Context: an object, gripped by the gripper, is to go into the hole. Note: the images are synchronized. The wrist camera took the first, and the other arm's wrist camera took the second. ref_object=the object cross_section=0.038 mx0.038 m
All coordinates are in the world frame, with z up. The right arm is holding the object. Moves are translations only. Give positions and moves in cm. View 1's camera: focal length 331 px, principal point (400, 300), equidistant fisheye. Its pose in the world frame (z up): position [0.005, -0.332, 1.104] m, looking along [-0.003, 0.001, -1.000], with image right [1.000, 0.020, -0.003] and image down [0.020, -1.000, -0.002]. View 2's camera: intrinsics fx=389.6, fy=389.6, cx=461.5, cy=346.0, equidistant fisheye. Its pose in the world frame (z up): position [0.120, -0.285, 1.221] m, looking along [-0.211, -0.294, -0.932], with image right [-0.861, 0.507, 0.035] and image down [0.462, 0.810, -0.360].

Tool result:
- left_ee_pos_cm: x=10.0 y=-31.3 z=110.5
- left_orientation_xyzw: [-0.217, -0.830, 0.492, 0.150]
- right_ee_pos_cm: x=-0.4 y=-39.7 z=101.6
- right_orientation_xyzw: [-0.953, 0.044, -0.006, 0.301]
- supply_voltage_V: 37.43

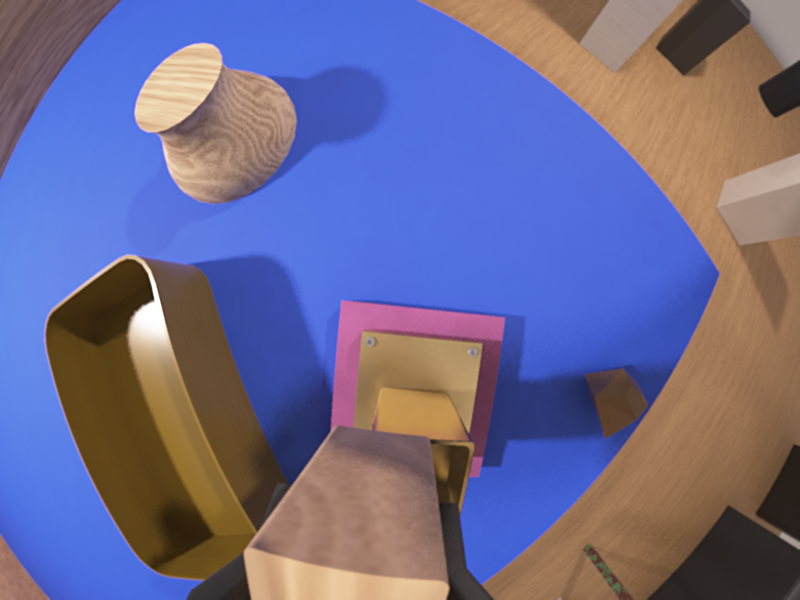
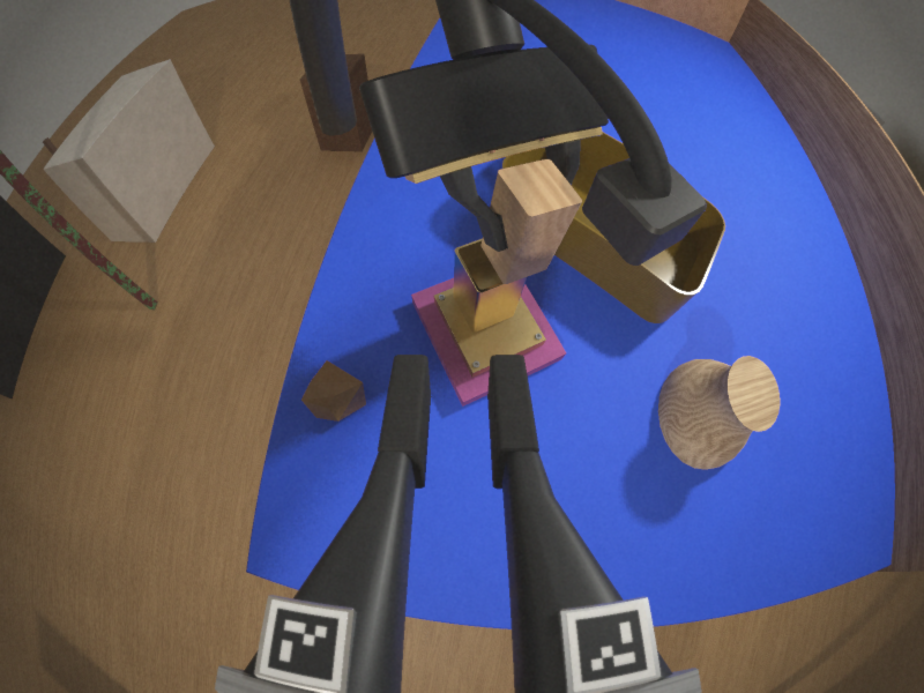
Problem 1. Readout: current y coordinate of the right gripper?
-39.7 cm
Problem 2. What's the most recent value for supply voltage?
37.43 V
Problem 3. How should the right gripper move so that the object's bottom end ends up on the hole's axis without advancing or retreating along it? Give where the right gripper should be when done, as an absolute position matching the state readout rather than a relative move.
x=1.2 y=-40.2 z=101.6
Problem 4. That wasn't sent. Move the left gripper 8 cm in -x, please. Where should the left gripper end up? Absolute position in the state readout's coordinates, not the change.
x=2.0 y=-31.3 z=110.5
